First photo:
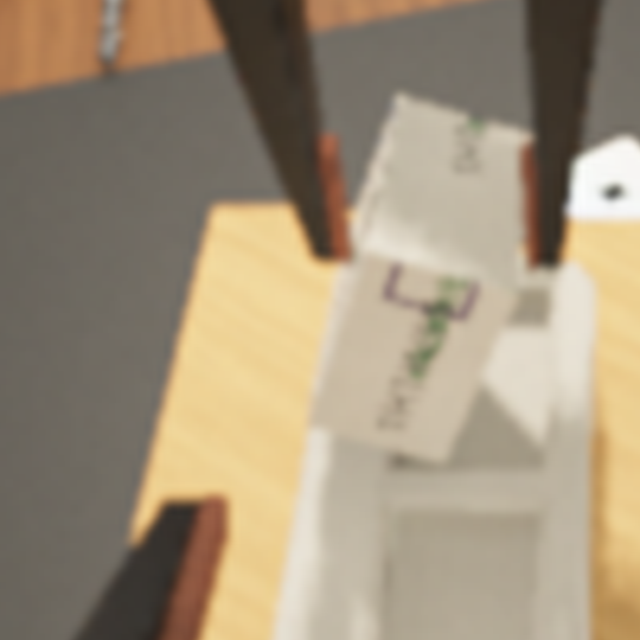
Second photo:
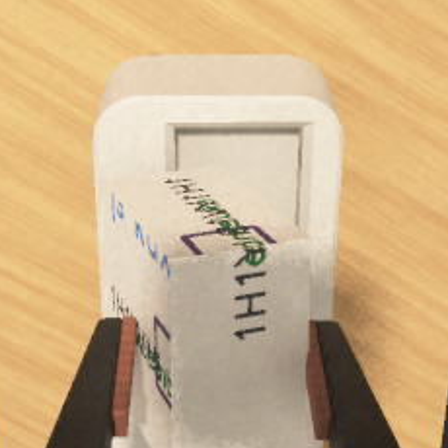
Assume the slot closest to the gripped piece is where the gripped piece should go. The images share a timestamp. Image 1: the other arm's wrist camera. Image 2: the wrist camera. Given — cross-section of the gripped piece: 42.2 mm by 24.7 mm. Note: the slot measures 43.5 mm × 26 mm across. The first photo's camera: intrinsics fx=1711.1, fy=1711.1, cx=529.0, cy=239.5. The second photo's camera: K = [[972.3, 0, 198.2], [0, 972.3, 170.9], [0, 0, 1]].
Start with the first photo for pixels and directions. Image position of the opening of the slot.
(478, 366)
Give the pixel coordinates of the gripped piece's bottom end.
(388, 361)
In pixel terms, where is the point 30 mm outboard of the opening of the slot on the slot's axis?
(468, 256)
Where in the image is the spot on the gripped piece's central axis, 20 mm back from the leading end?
(419, 282)
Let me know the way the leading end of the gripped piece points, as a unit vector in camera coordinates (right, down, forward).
[-0.32, 0.72, 0.61]
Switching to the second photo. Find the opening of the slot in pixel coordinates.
(237, 226)
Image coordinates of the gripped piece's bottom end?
(163, 270)
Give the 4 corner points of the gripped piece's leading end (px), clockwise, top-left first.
(101, 179), (219, 165), (219, 351), (109, 372)
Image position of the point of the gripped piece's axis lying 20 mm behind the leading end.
(197, 311)
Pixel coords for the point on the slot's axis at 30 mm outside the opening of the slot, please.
(243, 306)
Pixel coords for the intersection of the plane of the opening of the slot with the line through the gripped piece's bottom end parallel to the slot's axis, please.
(164, 250)
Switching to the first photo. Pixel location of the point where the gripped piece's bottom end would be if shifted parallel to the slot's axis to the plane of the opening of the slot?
(392, 388)
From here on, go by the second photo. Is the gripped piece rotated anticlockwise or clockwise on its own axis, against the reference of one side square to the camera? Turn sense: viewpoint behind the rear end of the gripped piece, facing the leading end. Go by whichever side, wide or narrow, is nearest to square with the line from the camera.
clockwise
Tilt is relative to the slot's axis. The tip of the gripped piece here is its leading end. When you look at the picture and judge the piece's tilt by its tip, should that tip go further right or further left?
The tip should go further right.
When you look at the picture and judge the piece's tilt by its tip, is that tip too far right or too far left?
The tip is too far left.
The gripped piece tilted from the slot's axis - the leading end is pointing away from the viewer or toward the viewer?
away
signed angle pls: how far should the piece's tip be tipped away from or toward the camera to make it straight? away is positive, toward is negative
-7°
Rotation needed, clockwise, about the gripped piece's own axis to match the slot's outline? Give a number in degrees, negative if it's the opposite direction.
-1
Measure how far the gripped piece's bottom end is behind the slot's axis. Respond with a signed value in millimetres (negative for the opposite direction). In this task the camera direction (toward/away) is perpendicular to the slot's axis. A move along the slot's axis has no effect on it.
5.6
